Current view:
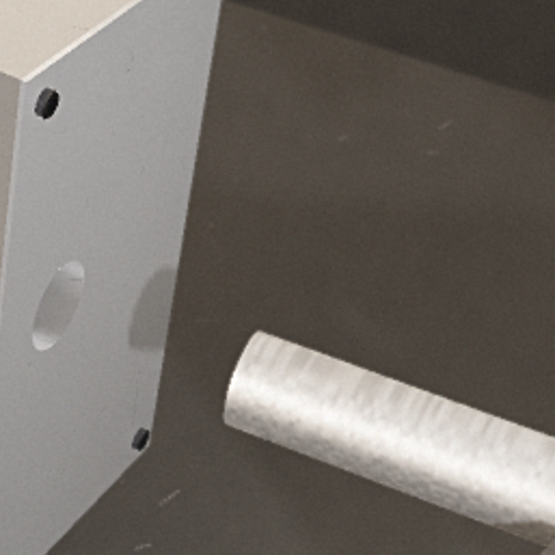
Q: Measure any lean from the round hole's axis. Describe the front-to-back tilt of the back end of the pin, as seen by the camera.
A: Leaning away from the camera
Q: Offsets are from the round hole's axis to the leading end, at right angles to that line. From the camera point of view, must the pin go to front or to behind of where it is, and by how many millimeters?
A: To behind, 1.3 mm
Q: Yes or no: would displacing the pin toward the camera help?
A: No
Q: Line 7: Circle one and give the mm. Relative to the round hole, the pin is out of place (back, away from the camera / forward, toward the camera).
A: Forward, toward the camera, 1.3 mm
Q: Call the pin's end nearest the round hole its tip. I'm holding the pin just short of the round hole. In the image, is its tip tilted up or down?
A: Down
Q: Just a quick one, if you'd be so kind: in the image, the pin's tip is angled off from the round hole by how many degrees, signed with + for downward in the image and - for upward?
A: +4°
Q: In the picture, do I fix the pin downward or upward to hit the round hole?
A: Fix it downward in the picture.
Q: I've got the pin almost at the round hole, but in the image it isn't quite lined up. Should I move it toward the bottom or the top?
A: bottom
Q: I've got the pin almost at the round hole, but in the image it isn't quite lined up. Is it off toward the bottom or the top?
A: top
